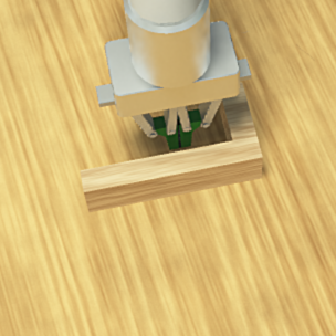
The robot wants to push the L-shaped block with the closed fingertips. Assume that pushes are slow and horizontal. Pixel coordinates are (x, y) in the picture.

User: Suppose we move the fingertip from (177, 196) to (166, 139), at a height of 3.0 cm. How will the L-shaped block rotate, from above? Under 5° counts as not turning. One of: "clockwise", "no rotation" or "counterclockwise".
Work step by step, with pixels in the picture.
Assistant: In the picture, it goes mostly up.
The center of mass is at (190, 160). Projected to the push's height, it's at (189, 152).
The push's line passes left of the center of mass.
Pushing up, left of the center of mass, turns it clockwise.
Answer: clockwise
